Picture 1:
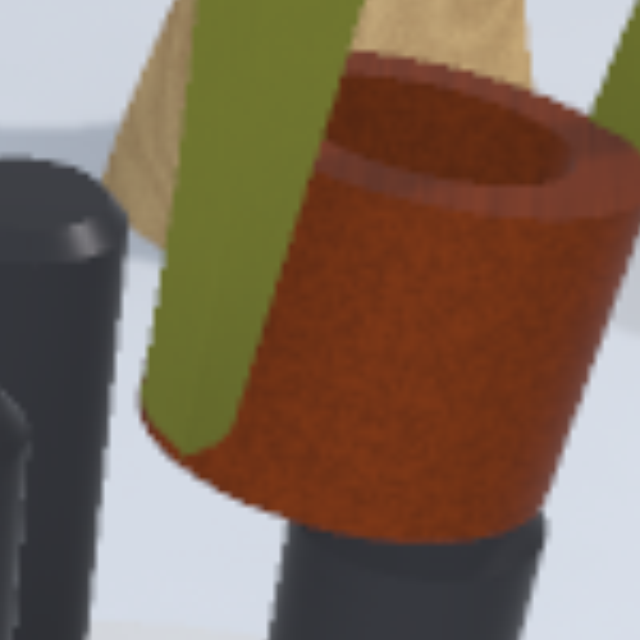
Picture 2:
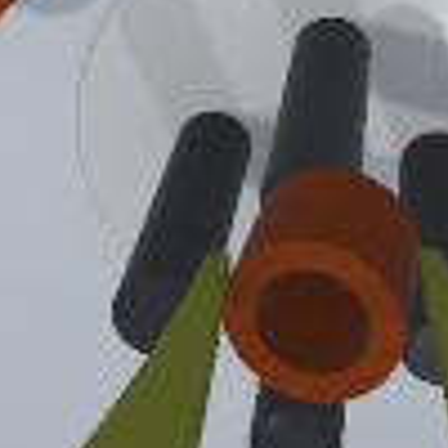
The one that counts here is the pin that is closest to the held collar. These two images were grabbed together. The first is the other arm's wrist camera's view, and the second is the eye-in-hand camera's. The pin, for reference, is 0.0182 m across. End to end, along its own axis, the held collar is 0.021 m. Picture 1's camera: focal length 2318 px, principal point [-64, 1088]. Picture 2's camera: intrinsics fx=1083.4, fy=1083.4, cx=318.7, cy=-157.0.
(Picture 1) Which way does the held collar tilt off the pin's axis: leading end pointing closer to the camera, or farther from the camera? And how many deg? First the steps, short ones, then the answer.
Leading end at [341, 442]
20 mm back along its center line: [424, 150]
If it were straight, that would be at [393, 154]
The difference has a component of 11.1 px farther from the camera
At about 6.36 px/mm, that's 11.1 / 6.36 = 1.7 mm
Its tail end leans asin(1.7 / 20) = 5° that way, so its leading end points closer to the camera
Answer: 5 degrees closer
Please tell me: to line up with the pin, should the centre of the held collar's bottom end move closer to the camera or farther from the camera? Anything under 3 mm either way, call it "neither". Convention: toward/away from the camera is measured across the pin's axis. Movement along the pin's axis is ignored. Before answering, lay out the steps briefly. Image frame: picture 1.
Picture 1: leading end at [341, 442], pin at [423, 487]
Picture 2: leading end at [337, 241], pin at [308, 211]
Let g be the gap along the axis, d the offset away from picture 1's camera, and s the offset to the right in picture 1
s ≈ -6.2 mm
In picture 1 it looks 2.1 mm out along the axis: 0.88 g + 0.48 d + 0.01 s = 2.1
In picture 2 it looks 5.7 mm across the axis (right is positive): -0.63 d - 0.78 s = 5.7
Solving: g = 3.2 mm, d = -1.4 mm
Answer: neither
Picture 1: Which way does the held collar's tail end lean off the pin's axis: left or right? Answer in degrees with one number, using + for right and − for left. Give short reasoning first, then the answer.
Leading end at [341, 442]
20 mm back along its center line: [424, 150]
If it were straight, that would be at [393, 154]
The difference has a component of 29.0 px right
At about 15.92 px/mm, that's 29.0 / 15.92 = 1.8 mm
Its tail end leans asin(1.8 / 20) = 5° that way, so its leading end points left
Answer: 5
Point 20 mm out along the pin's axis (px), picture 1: [482, 209]
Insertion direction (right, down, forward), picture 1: [-0.04, 0.71, 0.70]
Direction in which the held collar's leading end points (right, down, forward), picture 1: [-0.15, 0.75, 0.65]
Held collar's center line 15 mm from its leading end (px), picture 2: [320, 296]
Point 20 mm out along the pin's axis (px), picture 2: [297, 285]
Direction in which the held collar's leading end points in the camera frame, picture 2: [0.20, -0.25, 0.95]
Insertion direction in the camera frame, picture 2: [0.08, -0.26, 0.96]
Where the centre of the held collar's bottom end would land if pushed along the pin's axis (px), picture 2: [338, 229]
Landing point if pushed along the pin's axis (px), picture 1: [334, 484]
